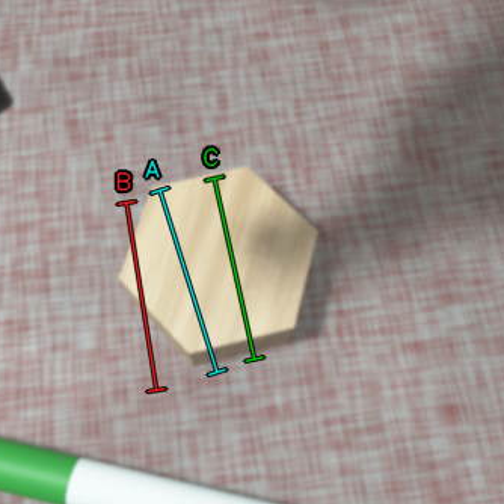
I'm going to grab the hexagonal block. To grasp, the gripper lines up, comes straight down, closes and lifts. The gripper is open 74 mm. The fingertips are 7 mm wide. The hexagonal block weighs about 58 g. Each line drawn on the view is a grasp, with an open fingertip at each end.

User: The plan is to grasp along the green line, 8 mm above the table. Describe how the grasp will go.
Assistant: It's held firmly, and lifts cleanly.
